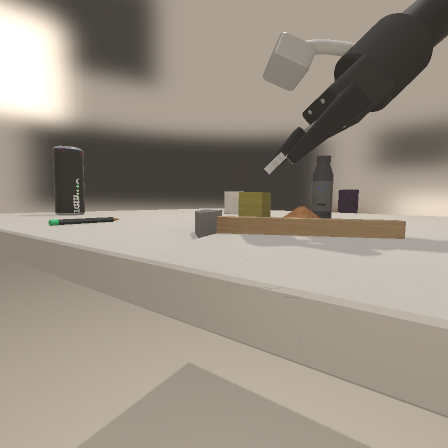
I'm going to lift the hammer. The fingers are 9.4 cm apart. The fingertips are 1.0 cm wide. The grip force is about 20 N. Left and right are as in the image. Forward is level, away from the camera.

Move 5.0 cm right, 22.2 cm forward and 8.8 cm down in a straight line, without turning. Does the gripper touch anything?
Yes.
